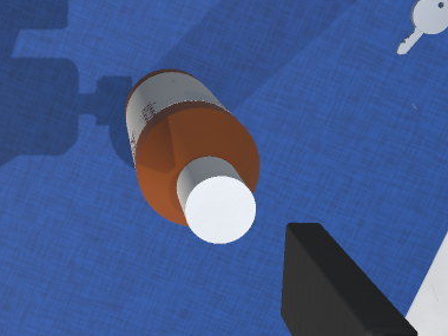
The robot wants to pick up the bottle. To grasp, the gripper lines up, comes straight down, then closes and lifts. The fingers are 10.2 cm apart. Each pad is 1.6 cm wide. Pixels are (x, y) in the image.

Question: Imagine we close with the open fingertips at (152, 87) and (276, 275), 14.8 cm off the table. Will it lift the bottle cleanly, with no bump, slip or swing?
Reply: Yes.
